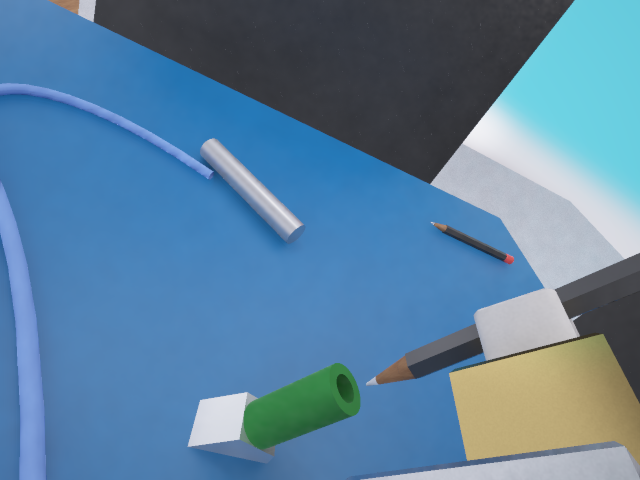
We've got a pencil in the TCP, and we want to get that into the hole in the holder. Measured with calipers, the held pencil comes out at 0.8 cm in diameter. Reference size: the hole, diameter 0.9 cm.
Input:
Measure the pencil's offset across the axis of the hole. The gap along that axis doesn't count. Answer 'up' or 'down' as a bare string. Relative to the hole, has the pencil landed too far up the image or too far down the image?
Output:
down

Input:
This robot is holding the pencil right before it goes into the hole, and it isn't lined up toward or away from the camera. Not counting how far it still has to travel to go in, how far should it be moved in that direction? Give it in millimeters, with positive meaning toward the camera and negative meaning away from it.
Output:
-4 mm

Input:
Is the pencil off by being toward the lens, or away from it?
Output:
Toward the lens, 4 mm.
